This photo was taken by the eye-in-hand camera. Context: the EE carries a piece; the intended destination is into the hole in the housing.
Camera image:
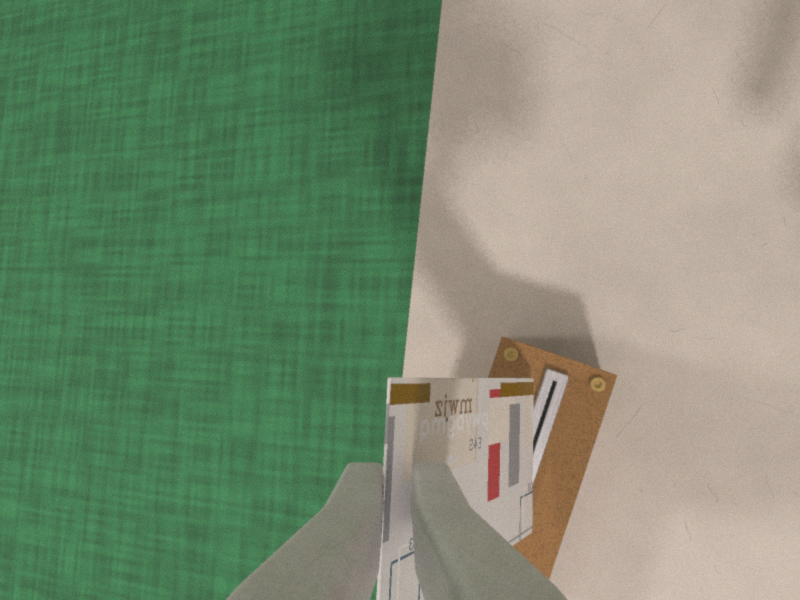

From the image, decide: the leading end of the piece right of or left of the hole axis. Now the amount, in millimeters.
0.0 mm

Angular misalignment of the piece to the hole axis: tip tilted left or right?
Right

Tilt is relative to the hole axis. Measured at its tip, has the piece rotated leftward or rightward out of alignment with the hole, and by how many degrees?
Rightward, 22°

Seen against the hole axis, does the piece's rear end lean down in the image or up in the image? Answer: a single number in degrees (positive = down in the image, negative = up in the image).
-4

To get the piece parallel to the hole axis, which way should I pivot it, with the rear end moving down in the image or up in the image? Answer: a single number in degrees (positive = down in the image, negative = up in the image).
4

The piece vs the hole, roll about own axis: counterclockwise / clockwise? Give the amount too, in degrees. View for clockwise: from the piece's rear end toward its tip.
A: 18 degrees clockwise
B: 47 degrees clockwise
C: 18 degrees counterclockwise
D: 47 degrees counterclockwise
C

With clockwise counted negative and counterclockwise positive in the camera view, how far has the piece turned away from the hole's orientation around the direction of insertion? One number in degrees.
+18°
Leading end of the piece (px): (531, 453)
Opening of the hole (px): (531, 450)
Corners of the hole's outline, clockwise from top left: (552, 382), (556, 384), (511, 518), (507, 517)
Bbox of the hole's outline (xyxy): [507, 382, 556, 518]
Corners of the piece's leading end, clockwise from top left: (531, 381), (533, 382), (532, 527), (530, 527)
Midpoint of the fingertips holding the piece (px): (397, 493)
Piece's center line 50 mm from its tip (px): (464, 476)
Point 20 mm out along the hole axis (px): (532, 464)
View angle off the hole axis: 12 degrees
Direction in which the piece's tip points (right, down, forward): [0.60, 0.14, 0.79]
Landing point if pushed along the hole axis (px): (531, 451)
